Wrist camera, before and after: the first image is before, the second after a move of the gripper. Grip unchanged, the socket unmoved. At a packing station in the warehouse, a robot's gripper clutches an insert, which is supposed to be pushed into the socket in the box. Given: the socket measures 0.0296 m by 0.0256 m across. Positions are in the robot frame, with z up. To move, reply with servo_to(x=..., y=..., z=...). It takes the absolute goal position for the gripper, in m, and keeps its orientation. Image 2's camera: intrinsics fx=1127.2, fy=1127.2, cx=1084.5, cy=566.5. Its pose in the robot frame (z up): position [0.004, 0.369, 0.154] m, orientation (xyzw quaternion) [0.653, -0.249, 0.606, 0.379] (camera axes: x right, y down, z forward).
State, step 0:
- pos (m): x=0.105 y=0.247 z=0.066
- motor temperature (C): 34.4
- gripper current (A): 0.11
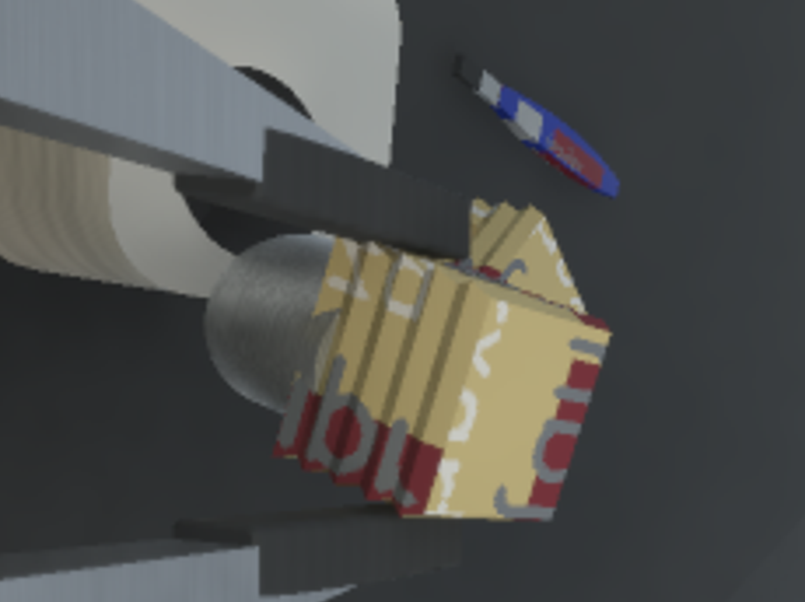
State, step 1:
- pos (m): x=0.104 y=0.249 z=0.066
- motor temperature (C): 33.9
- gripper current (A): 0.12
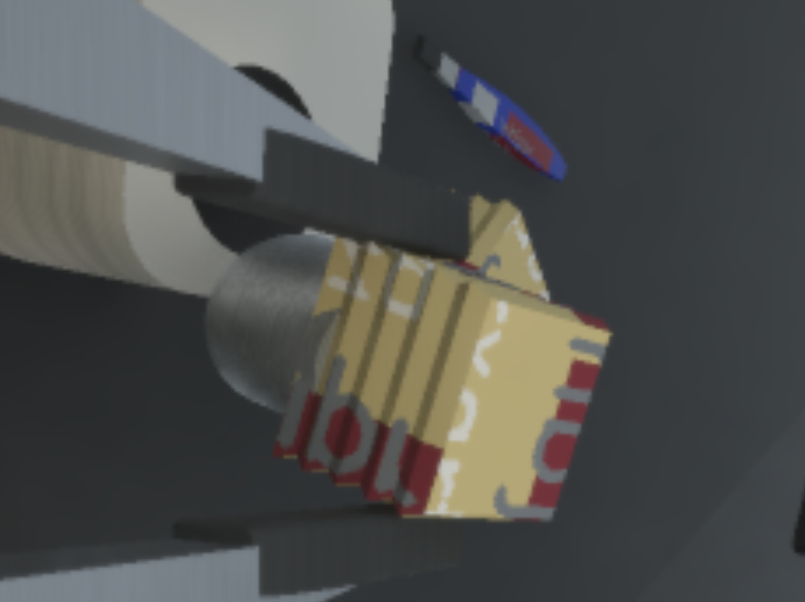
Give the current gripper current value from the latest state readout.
0.12 A

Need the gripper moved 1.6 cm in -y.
servo_to(x=0.104, y=0.233, z=0.066)
